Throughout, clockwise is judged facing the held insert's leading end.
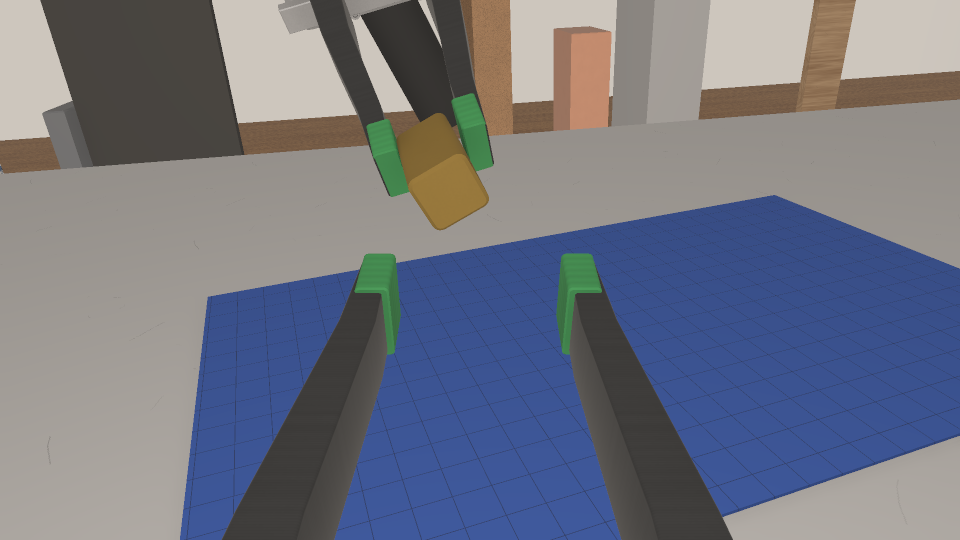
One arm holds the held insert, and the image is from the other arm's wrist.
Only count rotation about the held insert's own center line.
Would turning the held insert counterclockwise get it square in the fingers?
no

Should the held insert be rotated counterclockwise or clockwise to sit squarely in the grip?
clockwise
